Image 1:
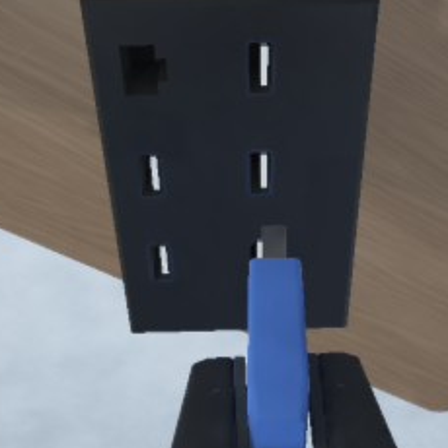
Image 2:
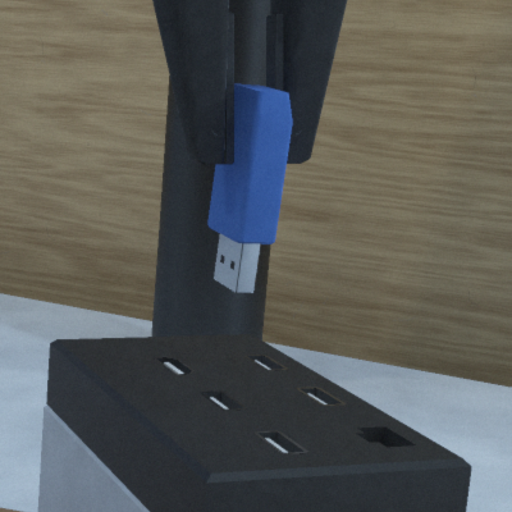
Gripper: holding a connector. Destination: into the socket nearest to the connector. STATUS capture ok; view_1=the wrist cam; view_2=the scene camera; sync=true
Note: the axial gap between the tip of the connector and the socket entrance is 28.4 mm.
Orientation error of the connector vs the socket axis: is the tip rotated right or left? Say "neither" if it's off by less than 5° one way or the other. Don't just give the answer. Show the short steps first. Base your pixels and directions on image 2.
Tip at (233, 286)
30 mm back along its center line: (251, 157)
If it were straight, that would be at (244, 155)
The difference has a component of 6.9 px right
At about 4.55 px/mm, that's 6.9 / 4.55 = 1.5 mm
Its back end leans asin(1.5 / 30) = 3° that way, so its tip points left
Answer: neither

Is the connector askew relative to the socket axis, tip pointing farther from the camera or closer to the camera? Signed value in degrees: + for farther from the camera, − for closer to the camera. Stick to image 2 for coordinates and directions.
1

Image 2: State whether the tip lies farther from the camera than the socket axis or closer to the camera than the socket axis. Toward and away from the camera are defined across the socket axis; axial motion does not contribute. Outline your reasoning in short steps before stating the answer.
Image 2: tip at (233, 286), socket at (223, 400)
Image 1: tip at (273, 247), socket at (260, 173)
Let g be the gap along the axis, d the offset away from image 2's camera, and s the offset to the right in image 2
s ≈ 0.0 mm
In image 2 it looks 26.0 mm out along the axis: 0.95 g + 0.3 d = 26.0
In image 1 it looks 1.8 mm across the axis (right is positive): -0.49 d - 0.87 s = 1.8
Solving: g = 28.5 mm, d = -3.7 mm
Answer: closer
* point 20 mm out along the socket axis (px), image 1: (263, 231)
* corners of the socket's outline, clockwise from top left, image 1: (249, 152), (270, 152), (270, 193), (250, 193)
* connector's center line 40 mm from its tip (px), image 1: (278, 417)
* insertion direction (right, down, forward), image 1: [-0.03, -0.58, 0.81]
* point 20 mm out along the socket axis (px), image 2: (230, 318)
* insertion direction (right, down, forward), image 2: [-0.05, 0.98, 0.20]
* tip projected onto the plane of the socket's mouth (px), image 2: (222, 405)
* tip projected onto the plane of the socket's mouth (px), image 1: (267, 162)
